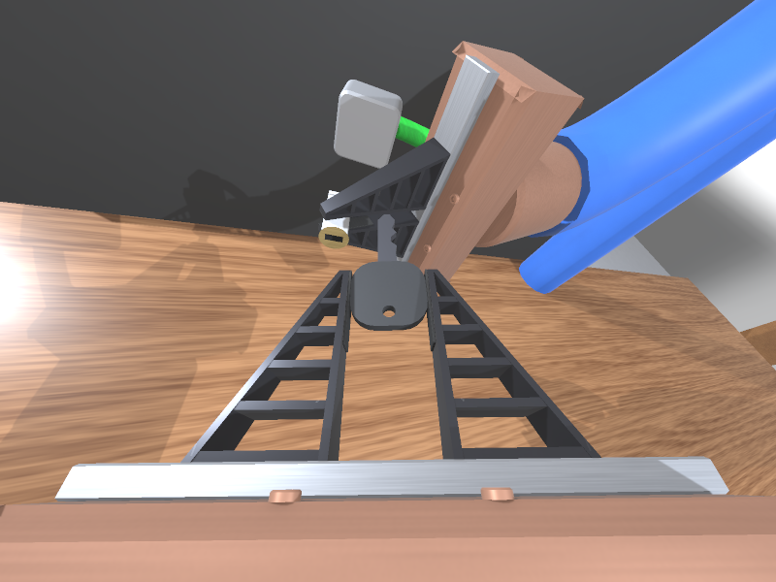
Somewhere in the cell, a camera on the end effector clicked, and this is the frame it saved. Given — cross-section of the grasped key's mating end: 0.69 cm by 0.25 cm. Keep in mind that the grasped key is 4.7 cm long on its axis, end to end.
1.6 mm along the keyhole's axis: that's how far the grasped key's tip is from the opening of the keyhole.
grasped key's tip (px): (386, 216)
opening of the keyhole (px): (333, 238)
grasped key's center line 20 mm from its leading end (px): (387, 256)
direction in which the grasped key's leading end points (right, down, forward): [-0.02, -0.85, 0.53]
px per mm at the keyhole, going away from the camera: 1.7
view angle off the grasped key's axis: 42°

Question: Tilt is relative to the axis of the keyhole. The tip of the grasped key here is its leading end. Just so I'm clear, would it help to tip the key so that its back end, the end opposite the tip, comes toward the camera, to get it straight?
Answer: Yes

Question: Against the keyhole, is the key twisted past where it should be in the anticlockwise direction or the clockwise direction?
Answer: anticlockwise

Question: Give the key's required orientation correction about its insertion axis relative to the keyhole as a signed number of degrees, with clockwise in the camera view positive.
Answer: 16°

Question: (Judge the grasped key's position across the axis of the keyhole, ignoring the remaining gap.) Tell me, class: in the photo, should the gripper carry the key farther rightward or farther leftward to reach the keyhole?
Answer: It should carry it farther leftward.

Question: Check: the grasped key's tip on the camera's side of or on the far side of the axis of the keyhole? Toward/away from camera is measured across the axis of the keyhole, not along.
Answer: camera's side

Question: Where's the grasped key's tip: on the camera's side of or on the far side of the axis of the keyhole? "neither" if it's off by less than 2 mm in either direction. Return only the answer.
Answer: camera's side
